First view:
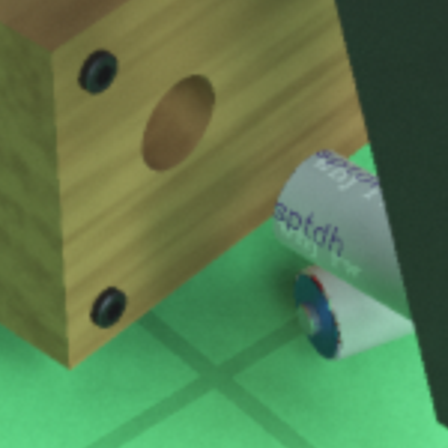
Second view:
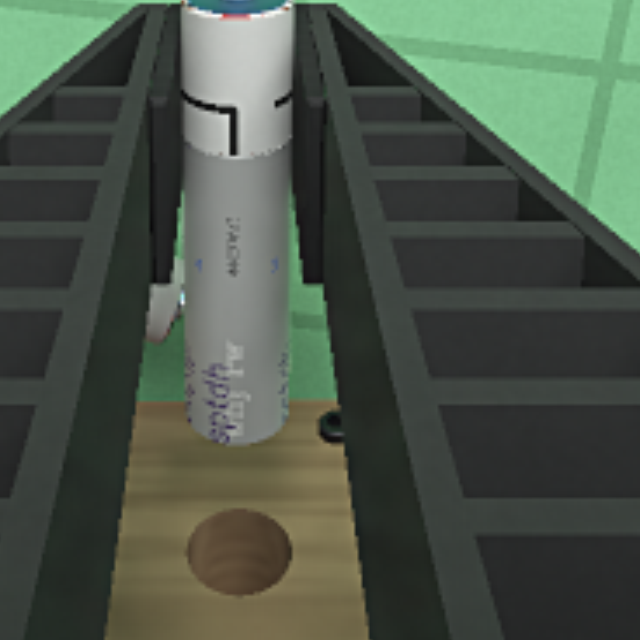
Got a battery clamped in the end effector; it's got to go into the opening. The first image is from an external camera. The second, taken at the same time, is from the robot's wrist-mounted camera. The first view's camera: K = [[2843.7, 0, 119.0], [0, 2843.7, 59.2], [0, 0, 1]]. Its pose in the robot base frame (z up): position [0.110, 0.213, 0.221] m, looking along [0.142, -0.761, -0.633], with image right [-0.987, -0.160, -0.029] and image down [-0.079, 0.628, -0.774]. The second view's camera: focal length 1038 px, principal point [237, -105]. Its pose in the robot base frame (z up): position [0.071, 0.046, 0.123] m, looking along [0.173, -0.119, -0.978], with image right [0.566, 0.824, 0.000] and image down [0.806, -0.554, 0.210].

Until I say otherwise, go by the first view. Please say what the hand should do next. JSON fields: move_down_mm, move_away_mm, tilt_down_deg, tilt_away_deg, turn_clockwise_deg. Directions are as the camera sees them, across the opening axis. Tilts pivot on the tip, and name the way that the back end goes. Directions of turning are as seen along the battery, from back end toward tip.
{"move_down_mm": 0.2, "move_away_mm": -0.1, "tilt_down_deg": 0, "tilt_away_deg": 0, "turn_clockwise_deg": 0}
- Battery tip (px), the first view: [304, 195]
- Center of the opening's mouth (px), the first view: [178, 123]
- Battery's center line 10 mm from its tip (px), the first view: [382, 241]
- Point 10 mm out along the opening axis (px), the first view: [251, 166]
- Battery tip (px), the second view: [237, 410]
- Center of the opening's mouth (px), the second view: [239, 550]
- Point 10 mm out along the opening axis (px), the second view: [239, 468]
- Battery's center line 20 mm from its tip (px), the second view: [237, 231]
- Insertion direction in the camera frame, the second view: [0.00, 0.98, 0.21]
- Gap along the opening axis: 16.9 mm
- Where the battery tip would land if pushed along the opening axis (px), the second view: [237, 550]
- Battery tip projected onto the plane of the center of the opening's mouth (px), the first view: [179, 122]
